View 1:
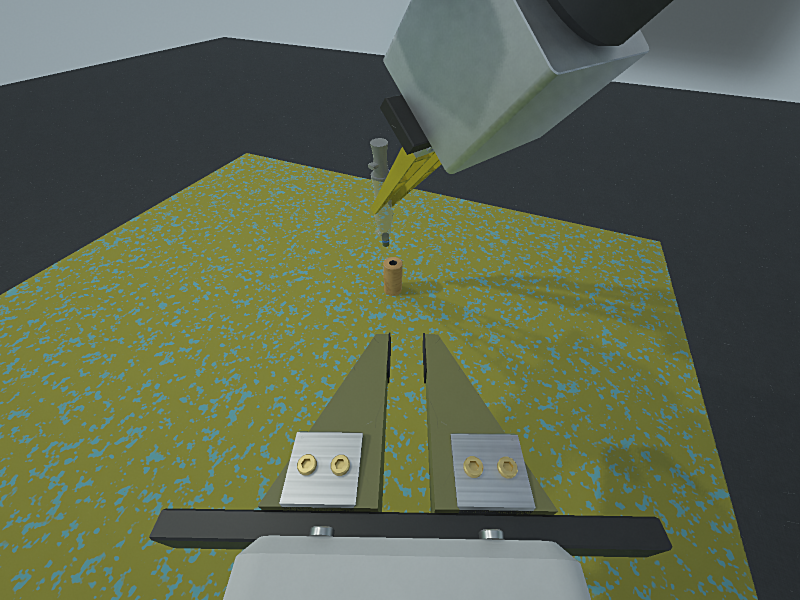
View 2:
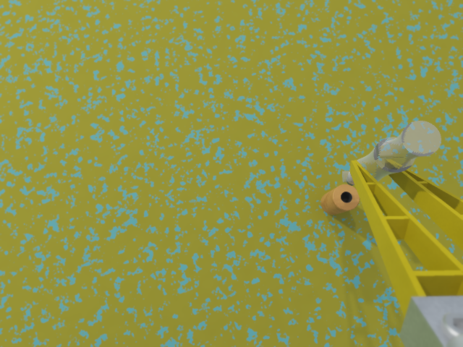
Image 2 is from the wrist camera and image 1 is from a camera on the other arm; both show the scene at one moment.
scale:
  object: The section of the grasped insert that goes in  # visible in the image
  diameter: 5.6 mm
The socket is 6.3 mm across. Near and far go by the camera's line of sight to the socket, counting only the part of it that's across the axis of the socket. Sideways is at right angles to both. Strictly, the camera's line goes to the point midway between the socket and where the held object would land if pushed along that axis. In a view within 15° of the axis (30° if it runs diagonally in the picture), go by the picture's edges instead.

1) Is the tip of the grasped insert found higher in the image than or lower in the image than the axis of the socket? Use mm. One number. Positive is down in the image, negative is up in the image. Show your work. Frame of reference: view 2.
Leading end at [351, 180], socket at [346, 197]
Gap along the axis ≈ 15.1 mm
Pushed straight in, it lands at [342, 185]
Its miss has a component of 12.1 px up in the image
Scale that way ≈ 1.71 px/mm
Offset = 12.1 / 1.71 = 7.1 mm
=> -7.1
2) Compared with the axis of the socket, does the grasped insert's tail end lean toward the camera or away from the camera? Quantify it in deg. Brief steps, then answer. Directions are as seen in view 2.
Leading end at [351, 180]
50 mm back along its center line: [383, 161]
If it were straight, that would be at [393, 156]
The difference has a component of 11.3 px toward the camera
At about 2.48 px/mm, that's 11.3 / 2.48 = 4.6 mm
Its tail end leans asin(4.6 / 50) = 5° that way, so its leading end points away from the camera
=> 5° toward
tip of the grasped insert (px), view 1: [385, 244]
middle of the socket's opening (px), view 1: [393, 262]
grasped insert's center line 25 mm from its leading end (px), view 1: [384, 219]
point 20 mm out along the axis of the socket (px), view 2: [358, 192]
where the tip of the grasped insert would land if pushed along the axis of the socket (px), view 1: [386, 259]
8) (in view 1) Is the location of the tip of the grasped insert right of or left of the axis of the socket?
left
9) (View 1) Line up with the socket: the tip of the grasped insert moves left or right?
right
